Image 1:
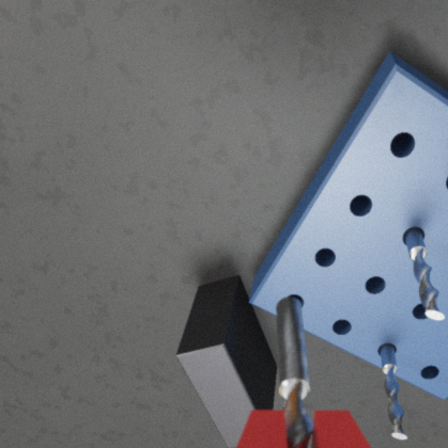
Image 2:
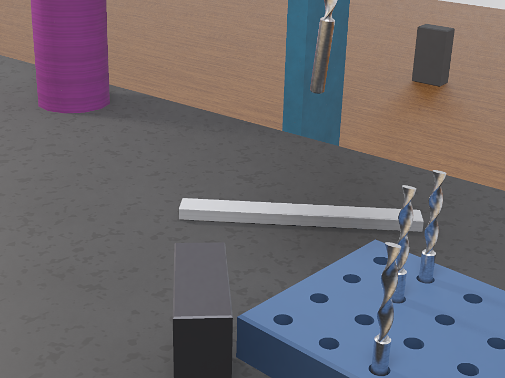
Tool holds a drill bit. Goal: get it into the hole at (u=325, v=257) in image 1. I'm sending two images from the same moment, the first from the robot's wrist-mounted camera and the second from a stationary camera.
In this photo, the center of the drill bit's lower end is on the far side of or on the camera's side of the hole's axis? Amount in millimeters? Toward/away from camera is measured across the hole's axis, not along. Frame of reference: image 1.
31.9 mm to the camera's side

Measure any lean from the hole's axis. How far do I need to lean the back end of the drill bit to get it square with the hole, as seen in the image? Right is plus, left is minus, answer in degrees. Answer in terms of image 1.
-5°

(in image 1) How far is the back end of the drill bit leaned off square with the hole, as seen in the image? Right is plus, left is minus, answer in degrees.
5°

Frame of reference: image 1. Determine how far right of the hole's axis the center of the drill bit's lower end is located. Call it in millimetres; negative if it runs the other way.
-11.0

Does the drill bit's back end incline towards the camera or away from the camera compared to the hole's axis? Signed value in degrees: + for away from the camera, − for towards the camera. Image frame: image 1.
0

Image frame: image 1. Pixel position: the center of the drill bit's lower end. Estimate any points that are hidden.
(288, 306)

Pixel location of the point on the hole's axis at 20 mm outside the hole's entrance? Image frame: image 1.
(325, 282)

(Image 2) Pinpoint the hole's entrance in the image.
(319, 298)

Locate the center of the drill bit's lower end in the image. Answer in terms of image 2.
(316, 91)

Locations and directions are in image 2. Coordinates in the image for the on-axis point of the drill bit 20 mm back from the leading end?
(323, 48)

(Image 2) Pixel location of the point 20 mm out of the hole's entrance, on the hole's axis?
(321, 259)

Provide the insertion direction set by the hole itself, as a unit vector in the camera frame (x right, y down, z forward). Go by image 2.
[-0.03, 0.92, 0.40]

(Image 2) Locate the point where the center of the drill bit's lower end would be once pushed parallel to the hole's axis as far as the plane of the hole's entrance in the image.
(306, 262)

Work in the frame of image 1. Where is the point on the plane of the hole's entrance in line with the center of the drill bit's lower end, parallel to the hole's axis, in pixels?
(299, 179)

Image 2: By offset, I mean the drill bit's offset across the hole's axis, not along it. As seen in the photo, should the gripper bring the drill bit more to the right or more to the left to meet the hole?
It should bring it more to the right.

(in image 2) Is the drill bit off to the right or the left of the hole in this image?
The left

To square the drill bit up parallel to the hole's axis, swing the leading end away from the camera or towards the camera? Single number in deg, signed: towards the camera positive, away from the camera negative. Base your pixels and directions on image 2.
0
